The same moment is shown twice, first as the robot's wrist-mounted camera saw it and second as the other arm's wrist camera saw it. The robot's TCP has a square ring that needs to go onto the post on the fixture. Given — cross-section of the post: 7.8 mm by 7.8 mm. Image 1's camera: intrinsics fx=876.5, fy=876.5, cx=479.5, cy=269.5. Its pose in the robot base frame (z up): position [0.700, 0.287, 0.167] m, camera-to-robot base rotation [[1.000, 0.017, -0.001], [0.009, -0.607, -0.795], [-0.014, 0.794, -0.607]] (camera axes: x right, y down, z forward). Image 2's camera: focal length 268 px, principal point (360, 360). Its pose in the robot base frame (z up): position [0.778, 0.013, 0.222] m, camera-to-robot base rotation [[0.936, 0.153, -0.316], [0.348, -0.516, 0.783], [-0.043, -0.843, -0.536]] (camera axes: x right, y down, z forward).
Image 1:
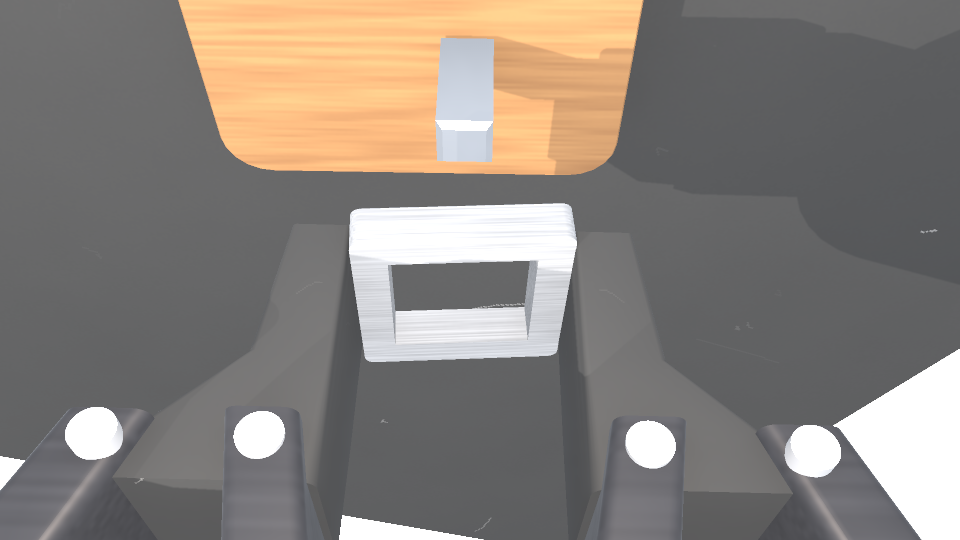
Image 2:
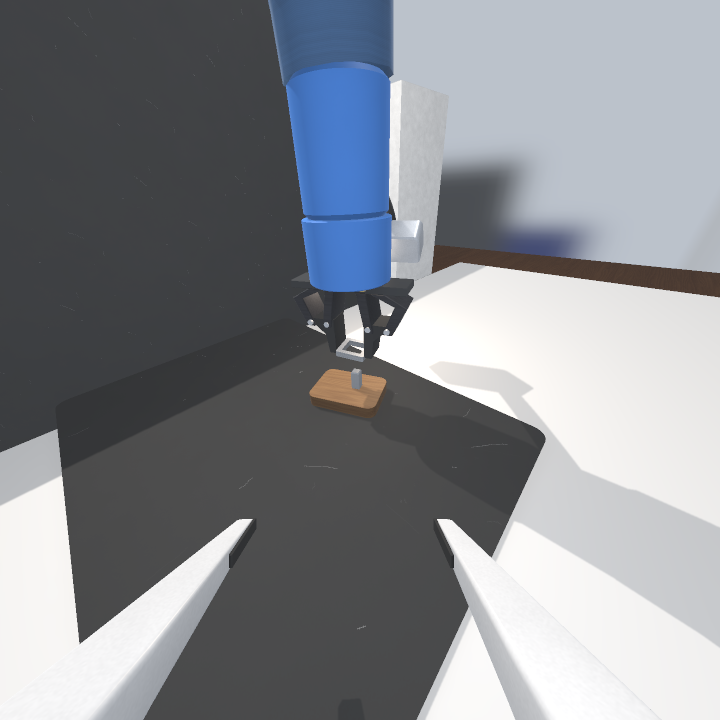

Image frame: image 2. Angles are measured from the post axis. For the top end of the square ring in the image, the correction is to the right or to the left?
left
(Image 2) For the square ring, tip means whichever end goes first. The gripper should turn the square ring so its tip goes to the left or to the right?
So the tip goes to the right.
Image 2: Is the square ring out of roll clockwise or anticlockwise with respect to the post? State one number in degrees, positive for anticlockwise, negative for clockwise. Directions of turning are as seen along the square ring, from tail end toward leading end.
-1
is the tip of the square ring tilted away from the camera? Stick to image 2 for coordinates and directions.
yes
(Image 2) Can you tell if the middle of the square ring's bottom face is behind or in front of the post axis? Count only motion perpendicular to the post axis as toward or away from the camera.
In front
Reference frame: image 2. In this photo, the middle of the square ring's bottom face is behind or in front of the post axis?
In front
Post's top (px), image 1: (464, 146)
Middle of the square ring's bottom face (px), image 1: (460, 270)
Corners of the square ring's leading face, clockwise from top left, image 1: (349, 207), (572, 201), (552, 322), (366, 329)
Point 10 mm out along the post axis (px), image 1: (462, 200)
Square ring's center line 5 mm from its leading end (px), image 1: (462, 304)
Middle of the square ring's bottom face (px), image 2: (354, 351)
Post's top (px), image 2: (356, 370)
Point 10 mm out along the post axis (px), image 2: (355, 361)
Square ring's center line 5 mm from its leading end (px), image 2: (354, 347)
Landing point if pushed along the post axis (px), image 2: (355, 371)
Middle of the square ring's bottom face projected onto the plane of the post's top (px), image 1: (464, 150)
